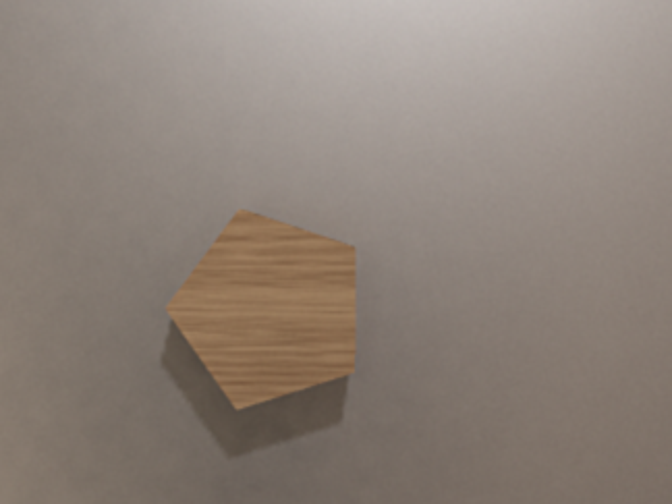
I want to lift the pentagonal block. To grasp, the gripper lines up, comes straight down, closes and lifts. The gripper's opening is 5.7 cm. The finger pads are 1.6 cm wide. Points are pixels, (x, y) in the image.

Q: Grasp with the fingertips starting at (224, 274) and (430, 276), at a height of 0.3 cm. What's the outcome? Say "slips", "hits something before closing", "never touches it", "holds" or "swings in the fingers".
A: hits something before closing
